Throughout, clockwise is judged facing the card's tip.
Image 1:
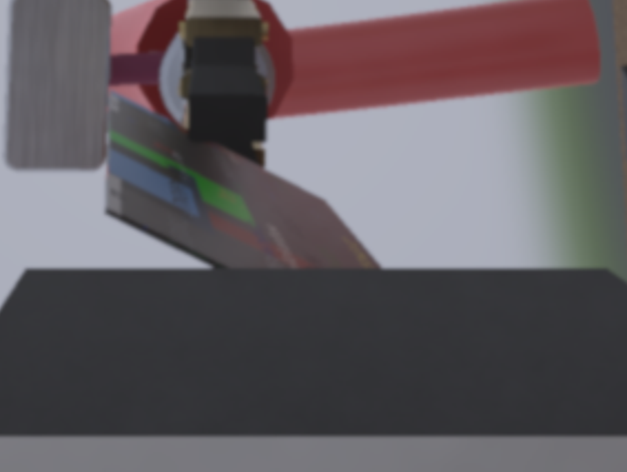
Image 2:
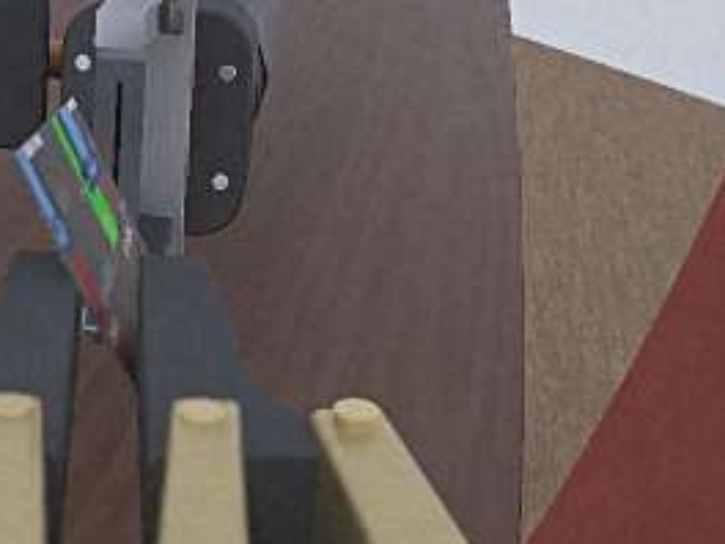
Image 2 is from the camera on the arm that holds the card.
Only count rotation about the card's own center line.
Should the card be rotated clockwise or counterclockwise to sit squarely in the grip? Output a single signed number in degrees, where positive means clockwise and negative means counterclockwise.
-27

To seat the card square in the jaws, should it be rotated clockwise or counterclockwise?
counterclockwise
